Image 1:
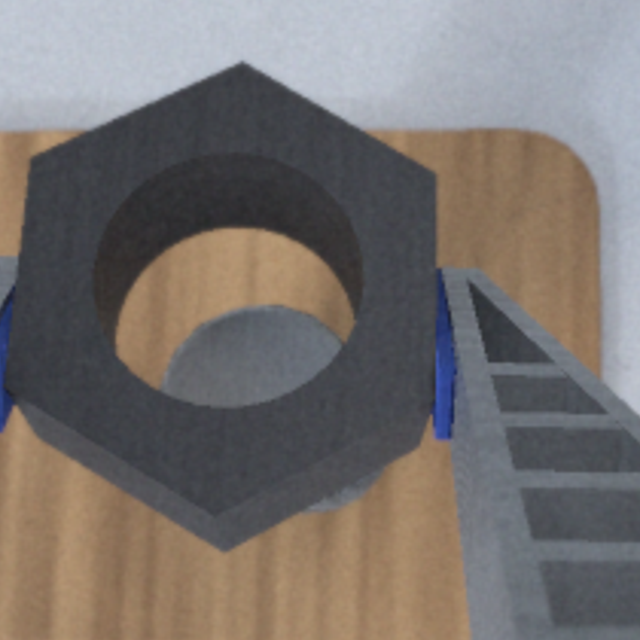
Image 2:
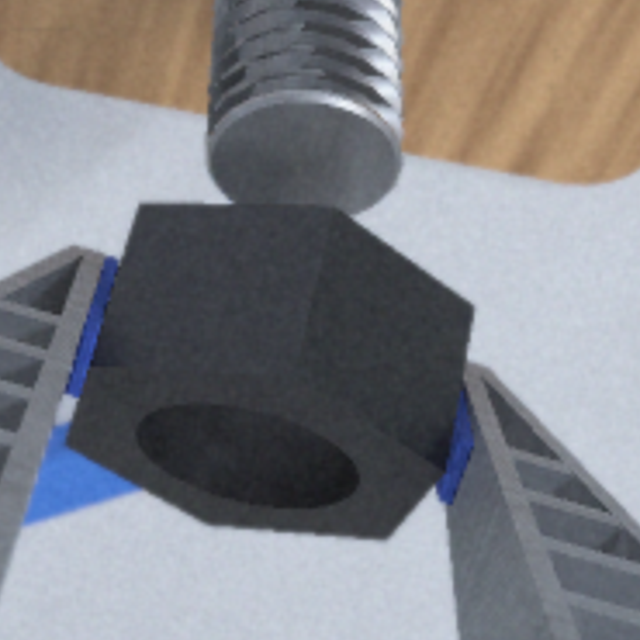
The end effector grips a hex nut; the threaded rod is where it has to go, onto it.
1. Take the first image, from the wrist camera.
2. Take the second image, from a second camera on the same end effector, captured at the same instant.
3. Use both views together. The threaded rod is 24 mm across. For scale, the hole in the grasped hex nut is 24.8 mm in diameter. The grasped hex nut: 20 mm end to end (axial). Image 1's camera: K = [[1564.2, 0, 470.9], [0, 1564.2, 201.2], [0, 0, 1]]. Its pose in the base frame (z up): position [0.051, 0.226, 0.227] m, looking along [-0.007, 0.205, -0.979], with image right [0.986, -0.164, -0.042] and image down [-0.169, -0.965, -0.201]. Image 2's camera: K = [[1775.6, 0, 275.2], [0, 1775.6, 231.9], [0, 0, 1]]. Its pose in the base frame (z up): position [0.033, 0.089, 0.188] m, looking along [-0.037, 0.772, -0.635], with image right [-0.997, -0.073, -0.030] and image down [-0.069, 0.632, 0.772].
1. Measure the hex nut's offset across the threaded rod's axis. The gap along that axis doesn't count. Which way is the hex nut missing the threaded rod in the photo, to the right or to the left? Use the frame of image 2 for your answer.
It's missing it to the left.

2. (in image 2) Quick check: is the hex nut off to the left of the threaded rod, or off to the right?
It's off to the left.
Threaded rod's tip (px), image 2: (303, 166)
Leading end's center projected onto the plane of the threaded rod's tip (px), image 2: (289, 196)

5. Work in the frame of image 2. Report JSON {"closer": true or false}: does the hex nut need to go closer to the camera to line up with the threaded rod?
{"closer": true}

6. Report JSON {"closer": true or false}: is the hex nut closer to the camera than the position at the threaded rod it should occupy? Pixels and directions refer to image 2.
{"closer": false}
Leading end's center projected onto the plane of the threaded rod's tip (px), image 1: (262, 354)

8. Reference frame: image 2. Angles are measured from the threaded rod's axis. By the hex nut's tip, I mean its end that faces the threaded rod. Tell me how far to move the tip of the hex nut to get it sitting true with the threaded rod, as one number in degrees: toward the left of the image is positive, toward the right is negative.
10°
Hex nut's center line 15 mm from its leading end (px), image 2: (257, 414)
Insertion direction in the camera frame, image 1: [0.04, 0.20, 0.98]
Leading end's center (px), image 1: (237, 339)
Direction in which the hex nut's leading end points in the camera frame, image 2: [0.21, -0.83, 0.51]
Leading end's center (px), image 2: (286, 297)
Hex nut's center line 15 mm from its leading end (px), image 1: (231, 294)

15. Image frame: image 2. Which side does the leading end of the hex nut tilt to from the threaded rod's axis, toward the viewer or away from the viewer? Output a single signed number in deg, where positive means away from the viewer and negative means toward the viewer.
-8
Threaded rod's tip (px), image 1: (258, 405)

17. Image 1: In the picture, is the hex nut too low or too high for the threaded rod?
It's too high in the picture.
